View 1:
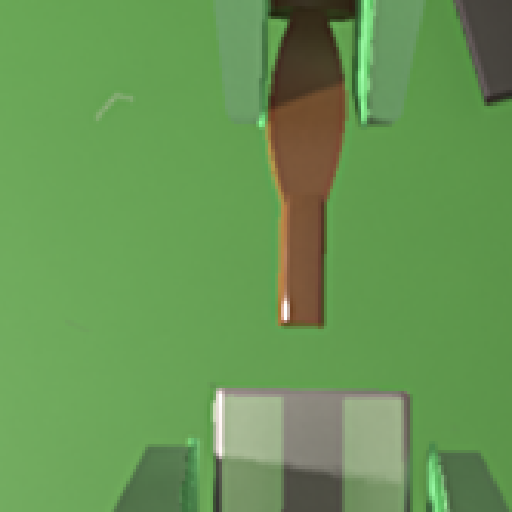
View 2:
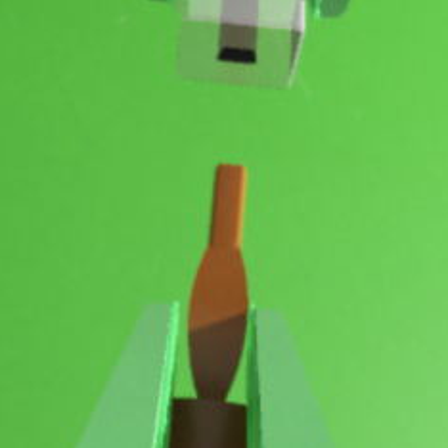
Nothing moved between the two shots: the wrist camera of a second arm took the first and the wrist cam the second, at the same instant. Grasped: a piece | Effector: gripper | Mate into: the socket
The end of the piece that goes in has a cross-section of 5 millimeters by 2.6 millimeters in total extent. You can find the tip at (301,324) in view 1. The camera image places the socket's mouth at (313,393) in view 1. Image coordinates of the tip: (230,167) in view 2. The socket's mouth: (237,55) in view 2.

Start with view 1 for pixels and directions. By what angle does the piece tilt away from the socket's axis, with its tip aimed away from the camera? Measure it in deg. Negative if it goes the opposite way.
-8

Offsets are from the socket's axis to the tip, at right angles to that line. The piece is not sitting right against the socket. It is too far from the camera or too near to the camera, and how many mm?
Too far from the camera, by 18 mm.

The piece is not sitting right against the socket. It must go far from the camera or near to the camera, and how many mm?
Near to the camera, by 18 mm.
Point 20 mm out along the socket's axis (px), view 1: (314,177)
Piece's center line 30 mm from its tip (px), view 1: (307,55)
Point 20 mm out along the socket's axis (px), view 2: (230,175)
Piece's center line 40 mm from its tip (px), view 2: (207,441)
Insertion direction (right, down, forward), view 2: [0.10, -0.80, 0.59]
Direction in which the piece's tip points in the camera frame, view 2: [0.12, -0.87, 0.48]
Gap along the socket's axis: 8 mm
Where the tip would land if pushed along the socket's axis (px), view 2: (233,124)
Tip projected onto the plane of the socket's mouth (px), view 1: (300,403)

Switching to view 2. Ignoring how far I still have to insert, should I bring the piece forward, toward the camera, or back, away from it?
I should bring it forward.

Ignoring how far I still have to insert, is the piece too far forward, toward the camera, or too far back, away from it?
It's too far back.
